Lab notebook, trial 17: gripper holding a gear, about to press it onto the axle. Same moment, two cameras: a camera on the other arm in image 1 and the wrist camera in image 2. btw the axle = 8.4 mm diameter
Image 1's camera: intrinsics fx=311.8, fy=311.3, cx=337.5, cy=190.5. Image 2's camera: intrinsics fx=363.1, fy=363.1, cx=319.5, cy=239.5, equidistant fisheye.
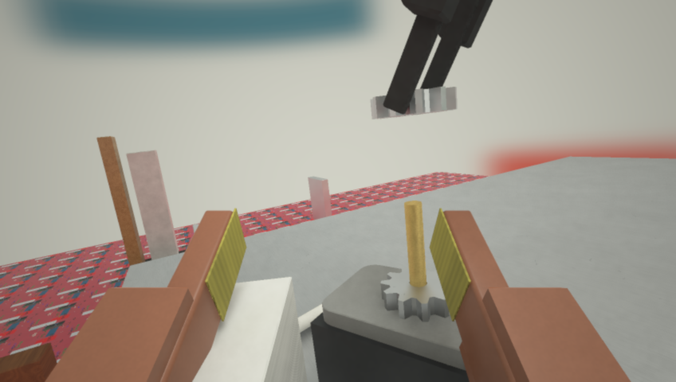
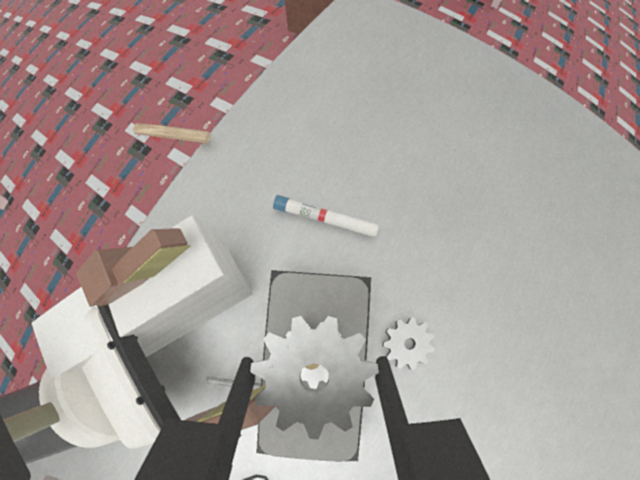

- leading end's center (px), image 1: (413, 114)
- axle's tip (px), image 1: (412, 202)
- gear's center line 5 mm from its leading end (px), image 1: (412, 103)
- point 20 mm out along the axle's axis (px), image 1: (410, 161)
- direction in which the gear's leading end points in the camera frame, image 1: [0.11, 0.98, 0.19]
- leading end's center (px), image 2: (314, 375)
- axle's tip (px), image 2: (311, 360)
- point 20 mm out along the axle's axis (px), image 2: (309, 363)
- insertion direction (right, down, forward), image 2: [0.01, 0.27, 0.96]
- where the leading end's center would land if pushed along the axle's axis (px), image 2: (316, 365)
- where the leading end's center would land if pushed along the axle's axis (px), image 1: (418, 201)
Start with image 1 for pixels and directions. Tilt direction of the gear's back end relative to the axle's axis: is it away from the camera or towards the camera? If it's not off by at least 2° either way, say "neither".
neither
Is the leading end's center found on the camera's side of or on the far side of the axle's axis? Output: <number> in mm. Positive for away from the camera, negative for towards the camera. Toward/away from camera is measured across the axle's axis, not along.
1.7
